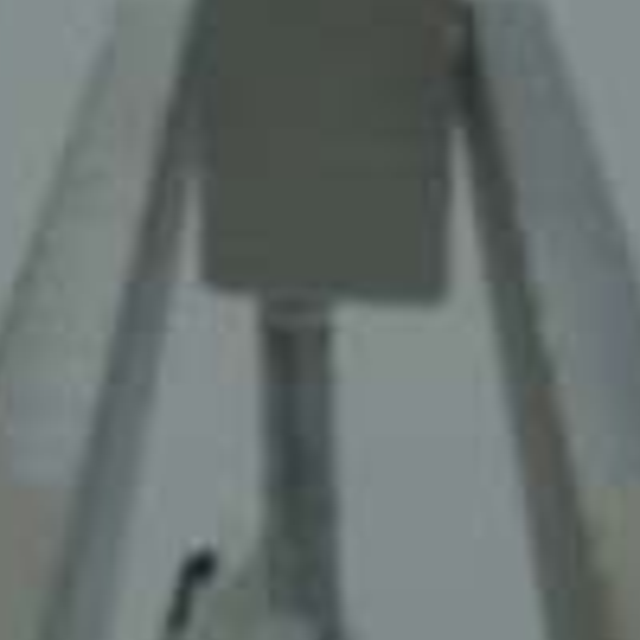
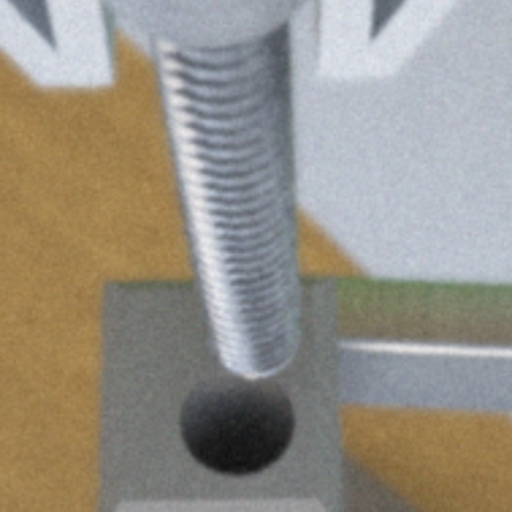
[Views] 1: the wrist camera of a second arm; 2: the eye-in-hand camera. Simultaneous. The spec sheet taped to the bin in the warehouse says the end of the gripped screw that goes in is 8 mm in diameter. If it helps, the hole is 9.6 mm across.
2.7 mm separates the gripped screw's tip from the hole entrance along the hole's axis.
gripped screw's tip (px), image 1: [294, 296]
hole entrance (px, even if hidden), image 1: [359, 269]
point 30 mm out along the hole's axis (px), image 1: [355, 524]
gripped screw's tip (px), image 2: [253, 335]
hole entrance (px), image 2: [237, 421]
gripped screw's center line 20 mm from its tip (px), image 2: [238, 202]
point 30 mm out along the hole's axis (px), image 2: [223, 217]
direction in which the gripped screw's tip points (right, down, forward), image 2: [0.06, 0.25, 0.97]
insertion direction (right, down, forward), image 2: [0.02, 0.28, 0.96]
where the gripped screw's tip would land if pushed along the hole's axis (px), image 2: [253, 351]
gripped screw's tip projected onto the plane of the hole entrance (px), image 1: [294, 272]
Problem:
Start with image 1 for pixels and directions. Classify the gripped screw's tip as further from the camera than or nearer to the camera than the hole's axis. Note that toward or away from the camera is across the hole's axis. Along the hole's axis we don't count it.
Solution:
nearer
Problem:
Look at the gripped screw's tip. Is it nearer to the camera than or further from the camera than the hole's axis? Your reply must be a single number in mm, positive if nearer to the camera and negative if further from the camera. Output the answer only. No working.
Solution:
+1
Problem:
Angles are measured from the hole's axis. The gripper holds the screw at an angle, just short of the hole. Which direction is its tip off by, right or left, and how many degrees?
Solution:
Left, 2 degrees
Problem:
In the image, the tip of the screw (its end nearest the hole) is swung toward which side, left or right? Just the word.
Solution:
left
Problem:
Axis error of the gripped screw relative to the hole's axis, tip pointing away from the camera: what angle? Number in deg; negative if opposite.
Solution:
-2
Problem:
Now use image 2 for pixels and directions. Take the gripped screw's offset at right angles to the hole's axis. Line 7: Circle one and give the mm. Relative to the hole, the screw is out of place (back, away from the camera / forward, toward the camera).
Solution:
Back, away from the camera, 6 mm
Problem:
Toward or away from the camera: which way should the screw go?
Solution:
Toward the camera
